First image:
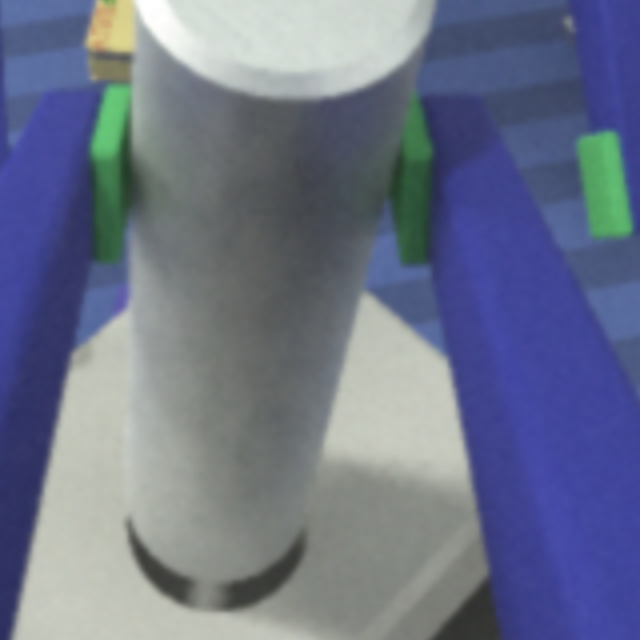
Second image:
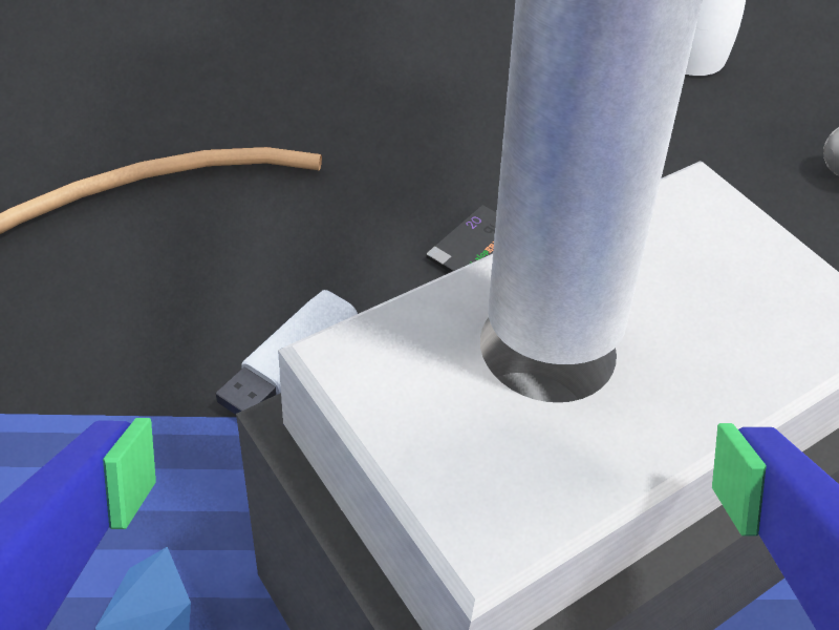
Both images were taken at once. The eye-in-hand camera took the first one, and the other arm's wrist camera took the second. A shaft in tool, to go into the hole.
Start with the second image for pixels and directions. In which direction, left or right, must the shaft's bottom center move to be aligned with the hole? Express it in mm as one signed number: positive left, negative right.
0.1
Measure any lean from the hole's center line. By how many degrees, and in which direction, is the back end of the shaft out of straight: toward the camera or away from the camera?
4°, away from the camera
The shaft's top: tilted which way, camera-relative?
Away from the camera.
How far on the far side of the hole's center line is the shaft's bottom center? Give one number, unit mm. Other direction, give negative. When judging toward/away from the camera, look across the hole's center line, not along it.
-0.1
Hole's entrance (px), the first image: x=218, y=518
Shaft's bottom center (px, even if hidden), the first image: x=216, y=491
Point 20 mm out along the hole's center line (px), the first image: x=216, y=447
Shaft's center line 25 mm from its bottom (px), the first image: x=227, y=410
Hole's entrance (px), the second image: x=548, y=346
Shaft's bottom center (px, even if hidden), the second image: x=556, y=319
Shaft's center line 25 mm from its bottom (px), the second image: x=574, y=204
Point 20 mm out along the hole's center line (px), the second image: x=568, y=269
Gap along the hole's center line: 7.6 mm
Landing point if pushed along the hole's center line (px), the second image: x=548, y=347
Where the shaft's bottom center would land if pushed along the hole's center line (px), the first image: x=217, y=517
